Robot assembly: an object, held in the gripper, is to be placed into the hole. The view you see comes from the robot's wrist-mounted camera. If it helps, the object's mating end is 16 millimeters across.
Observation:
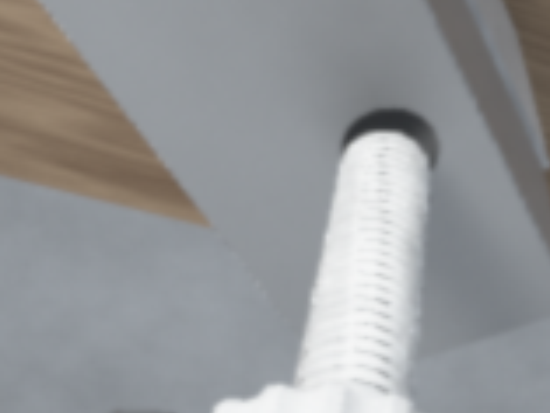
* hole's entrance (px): [390, 150]
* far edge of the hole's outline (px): [390, 190]
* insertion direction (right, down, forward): [0.05, -0.65, 0.76]
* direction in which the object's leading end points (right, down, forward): [0.14, -0.61, 0.78]
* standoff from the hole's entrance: 0.9 mm
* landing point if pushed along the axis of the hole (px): [386, 166]

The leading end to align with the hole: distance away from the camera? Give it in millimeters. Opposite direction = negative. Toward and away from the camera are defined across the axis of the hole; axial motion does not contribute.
-3.4

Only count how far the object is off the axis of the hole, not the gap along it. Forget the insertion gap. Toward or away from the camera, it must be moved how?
Toward the camera

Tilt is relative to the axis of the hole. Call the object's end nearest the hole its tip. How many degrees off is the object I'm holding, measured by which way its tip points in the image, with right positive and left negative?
5.1°

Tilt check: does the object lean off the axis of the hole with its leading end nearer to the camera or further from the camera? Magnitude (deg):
2.7° further

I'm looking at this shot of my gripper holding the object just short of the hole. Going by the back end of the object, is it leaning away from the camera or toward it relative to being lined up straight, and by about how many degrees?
Toward the camera, 2.7°
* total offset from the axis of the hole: 3.4 mm
